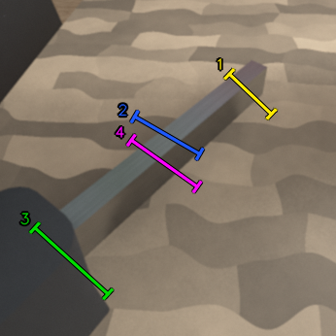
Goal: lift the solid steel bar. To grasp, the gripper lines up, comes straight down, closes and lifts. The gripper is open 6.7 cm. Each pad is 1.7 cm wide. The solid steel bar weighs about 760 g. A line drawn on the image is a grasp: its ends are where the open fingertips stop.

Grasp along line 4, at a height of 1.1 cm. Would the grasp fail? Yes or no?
No
